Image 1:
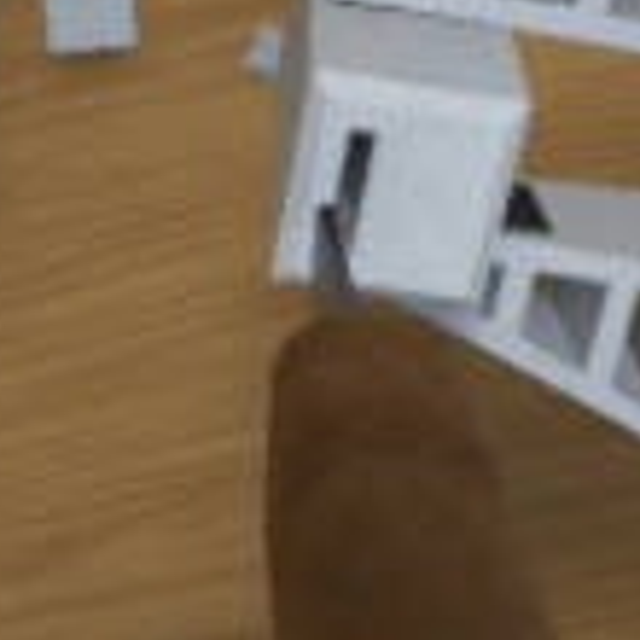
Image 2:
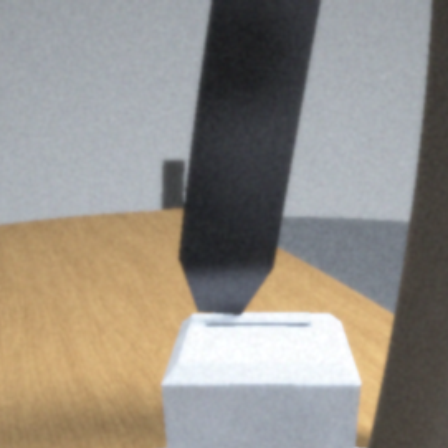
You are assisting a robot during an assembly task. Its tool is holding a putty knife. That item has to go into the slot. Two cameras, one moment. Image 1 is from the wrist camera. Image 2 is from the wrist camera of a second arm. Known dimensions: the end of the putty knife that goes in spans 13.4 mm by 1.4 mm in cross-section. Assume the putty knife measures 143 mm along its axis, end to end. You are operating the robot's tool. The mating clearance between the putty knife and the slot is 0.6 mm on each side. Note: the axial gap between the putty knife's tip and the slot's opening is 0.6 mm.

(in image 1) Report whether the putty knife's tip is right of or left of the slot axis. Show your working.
Tip at [316, 244], slot at [349, 198]
Gap along the axis ≈ 0.6 mm
Pushed straight in, it lands at [316, 242]
Its miss has a component of 35.4 px left
Scale that way ≈ 10.03 px/mm
Offset = 35.4 / 10.03 = 3.5 mm
=> Left
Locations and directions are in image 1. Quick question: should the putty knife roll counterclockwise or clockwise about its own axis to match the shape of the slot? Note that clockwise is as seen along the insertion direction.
Clockwise
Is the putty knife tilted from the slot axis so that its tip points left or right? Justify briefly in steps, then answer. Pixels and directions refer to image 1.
Tip at [316, 244]
50 mm back along its center line: [355, 426]
If it were straight, that would be at [325, 505]
The difference has a component of 34.0 px right
At about 12.49 px/mm, that's 34.0 / 12.49 = 2.7 mm
Its tail end leans asin(2.7 / 50) = 3° that way, so its tip points left
=> Left
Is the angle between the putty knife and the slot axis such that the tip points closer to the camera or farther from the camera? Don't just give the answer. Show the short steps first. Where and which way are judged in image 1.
If it were straight, the putty knife would be seen about 25° from end-on
It's seen about 17° from end-on
Its tail end leans 25 - 17 = 8° closer to the camera, so its tip points farther from the camera
=> Farther
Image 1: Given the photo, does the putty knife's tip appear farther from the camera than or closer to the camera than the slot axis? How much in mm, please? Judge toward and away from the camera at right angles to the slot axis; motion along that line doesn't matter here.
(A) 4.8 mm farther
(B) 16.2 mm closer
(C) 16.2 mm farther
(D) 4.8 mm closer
A
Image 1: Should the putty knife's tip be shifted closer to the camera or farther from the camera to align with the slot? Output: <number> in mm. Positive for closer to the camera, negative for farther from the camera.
4.8
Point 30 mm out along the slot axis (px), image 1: [358, 334]
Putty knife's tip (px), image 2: [219, 313]
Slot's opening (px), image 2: [256, 322]
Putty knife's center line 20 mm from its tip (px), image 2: [237, 178]
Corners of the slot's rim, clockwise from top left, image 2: [206, 319], [307, 319], [309, 326], [204, 326]
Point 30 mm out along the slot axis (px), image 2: [256, 108]
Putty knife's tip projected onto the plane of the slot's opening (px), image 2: [219, 317]
